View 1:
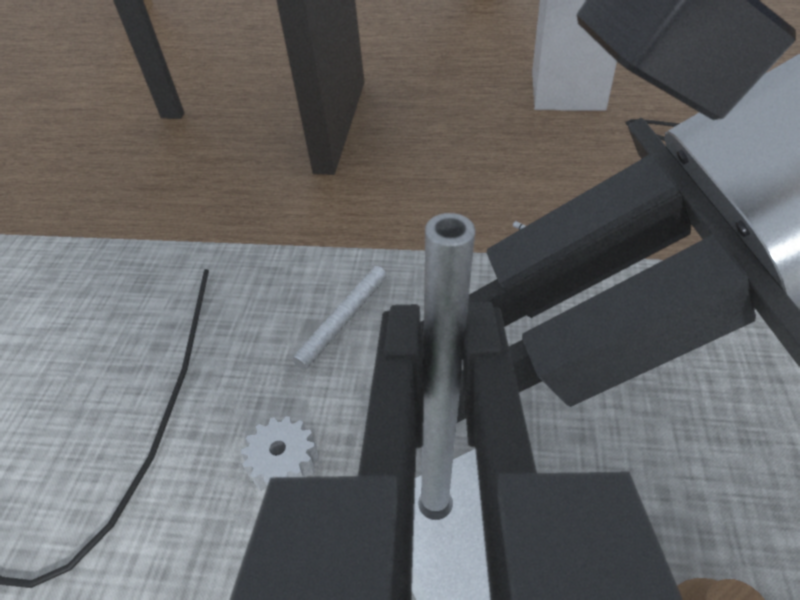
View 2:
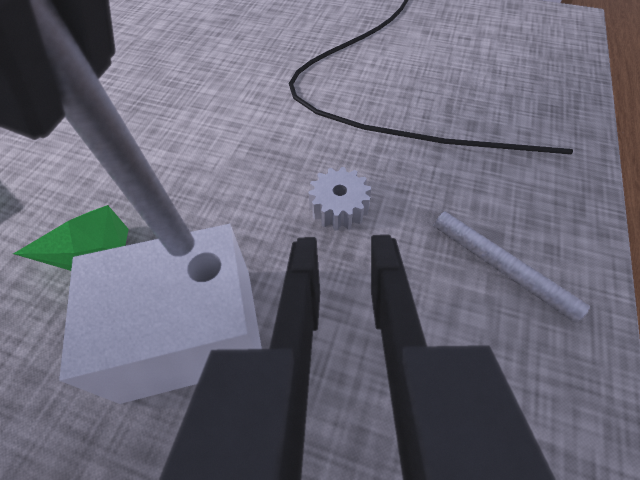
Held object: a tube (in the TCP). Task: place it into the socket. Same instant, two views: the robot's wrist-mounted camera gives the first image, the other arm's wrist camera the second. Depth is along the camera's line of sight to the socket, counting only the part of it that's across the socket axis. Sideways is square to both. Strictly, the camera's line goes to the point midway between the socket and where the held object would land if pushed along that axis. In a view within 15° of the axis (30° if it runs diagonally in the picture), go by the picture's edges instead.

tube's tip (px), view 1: [435, 497]
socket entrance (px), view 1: [435, 502]
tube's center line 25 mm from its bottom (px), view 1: [437, 458]
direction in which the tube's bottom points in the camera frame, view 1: [0.01, 0.68, 0.74]
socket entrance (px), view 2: [204, 266]
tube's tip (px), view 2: [180, 244]
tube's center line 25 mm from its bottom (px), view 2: [148, 197]
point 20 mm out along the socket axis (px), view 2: [186, 235]
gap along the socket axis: 13 mm
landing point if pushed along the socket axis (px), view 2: [193, 264]
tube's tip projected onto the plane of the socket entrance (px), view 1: [435, 514]
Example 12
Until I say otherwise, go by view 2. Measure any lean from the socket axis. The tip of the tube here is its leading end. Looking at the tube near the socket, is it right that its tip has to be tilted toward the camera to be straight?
Yes
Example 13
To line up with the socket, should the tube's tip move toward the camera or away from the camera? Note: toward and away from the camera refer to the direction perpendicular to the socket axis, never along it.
toward
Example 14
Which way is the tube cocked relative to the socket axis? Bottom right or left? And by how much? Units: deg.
1° right
